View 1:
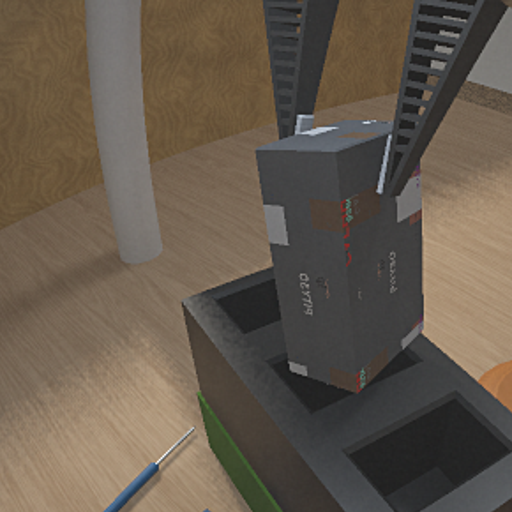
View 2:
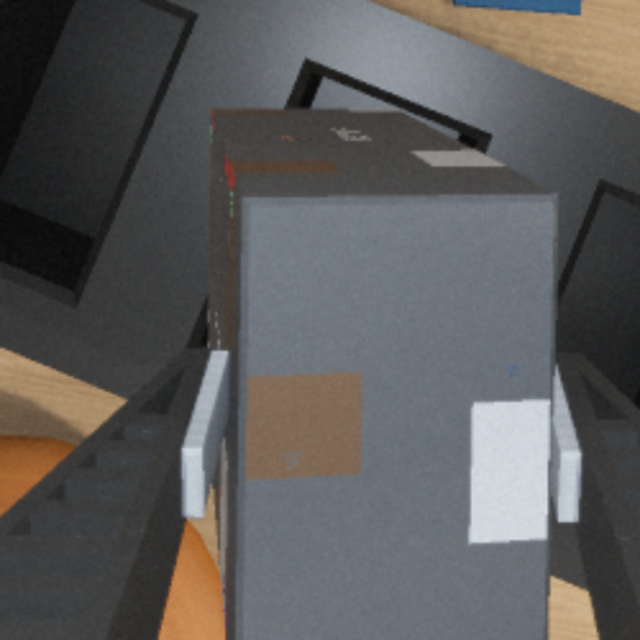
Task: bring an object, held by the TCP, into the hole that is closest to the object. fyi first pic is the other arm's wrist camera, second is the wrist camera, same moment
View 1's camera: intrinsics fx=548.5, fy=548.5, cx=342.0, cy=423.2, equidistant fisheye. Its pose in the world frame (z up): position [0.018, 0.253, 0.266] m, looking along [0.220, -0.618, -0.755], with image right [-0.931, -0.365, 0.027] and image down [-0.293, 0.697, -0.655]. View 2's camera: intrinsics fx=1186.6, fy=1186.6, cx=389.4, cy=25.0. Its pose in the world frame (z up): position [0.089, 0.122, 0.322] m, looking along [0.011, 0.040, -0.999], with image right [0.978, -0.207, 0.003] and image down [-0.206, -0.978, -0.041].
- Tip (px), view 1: (359, 350)
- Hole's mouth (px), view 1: (344, 360)
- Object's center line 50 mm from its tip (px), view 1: (350, 234)
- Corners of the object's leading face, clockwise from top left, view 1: (293, 371), (362, 315), (421, 330), (357, 393)
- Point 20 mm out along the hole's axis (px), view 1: (346, 322)
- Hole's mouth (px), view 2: (338, 243)
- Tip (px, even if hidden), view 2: (302, 259)
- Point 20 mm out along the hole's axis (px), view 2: (333, 261)
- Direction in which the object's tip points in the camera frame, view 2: [-0.18, -0.03, 0.98]
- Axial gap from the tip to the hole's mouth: 0.007 m
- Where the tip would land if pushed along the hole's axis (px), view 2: (305, 252)
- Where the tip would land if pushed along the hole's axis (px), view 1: (359, 363)

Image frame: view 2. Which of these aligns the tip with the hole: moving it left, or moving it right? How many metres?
Right, 0.006 m

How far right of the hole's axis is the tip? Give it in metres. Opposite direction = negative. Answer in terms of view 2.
-0.006

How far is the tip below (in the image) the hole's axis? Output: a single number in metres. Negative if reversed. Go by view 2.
0.002

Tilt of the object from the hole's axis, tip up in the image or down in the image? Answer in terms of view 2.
Up

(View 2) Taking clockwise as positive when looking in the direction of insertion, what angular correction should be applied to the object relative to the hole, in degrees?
22°

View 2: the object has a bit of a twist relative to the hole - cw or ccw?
ccw

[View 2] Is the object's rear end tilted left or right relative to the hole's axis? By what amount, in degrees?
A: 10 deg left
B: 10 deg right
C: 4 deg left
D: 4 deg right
B

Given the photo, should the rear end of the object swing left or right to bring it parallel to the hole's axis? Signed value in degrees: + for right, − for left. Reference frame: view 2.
-10
